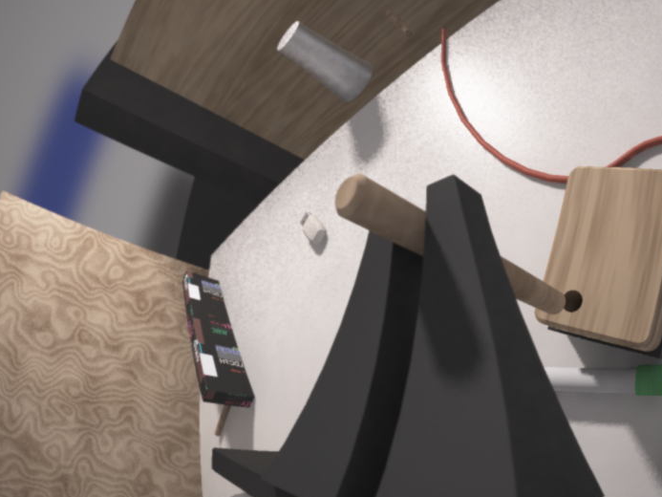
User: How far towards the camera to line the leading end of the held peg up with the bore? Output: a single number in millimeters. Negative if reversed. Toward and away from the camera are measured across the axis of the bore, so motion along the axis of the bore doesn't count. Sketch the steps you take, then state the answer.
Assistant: Tip at (555, 303), bore at (571, 301)
Gap along the axis ≈ 15.2 mm
Pushed straight in, it lands at (573, 311)
Its miss has a component of 5.7 px nearer to the camera
Scale that way ≈ 2.89 px/mm
Offset = 5.7 / 2.89 = 2.0 mm
Final answer: -2.0

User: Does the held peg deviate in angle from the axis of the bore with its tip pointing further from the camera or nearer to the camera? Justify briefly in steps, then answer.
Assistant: Tip at (555, 303)
50 mm back along its center line: (443, 244)
If it were straight, that would be at (446, 252)
The difference has a component of 6.7 px further from the camera
At about 4.16 px/mm, that's 6.7 / 4.16 = 1.6 mm
Its back end leans asin(1.6 / 50) = 2° that way, so its tip points nearer to the camera
Final answer: Nearer

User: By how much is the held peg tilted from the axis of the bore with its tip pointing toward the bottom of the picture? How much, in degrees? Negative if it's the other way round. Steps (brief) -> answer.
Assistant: Tip at (555, 303)
50 mm back along its center line: (443, 244)
If it were straight, that would be at (446, 252)
The difference has a component of 6.0 px toward the top of the picture
At about 5.66 px/mm, that's 6.0 / 5.66 = 1.1 mm
Its back end leans asin(1.1 / 50) = 1° that way, so its tip points toward the bottom of the picture
Final answer: +1

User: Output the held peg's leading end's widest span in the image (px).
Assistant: 18 px

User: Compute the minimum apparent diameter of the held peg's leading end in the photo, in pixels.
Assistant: 16 px

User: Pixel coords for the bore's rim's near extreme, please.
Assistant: (581, 305)

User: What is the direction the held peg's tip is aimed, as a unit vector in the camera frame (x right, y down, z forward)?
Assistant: [0.66, 0.36, 0.66]

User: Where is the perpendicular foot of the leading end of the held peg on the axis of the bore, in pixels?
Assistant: (553, 291)
